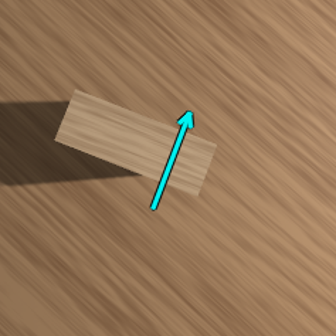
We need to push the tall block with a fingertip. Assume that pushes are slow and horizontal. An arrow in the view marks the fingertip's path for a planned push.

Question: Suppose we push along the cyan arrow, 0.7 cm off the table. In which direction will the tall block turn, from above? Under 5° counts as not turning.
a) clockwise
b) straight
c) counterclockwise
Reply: c
